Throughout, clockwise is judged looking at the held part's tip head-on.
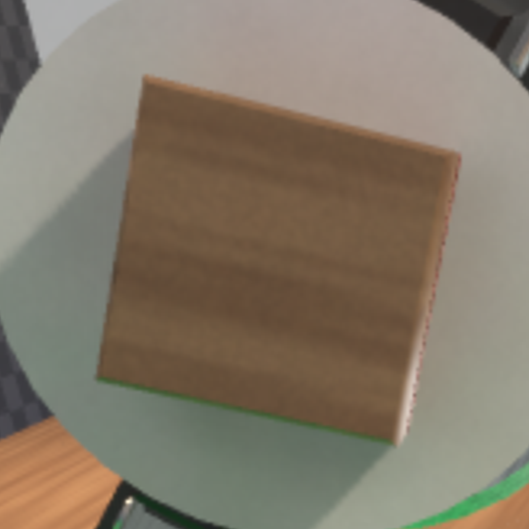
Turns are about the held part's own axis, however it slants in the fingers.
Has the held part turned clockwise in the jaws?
no
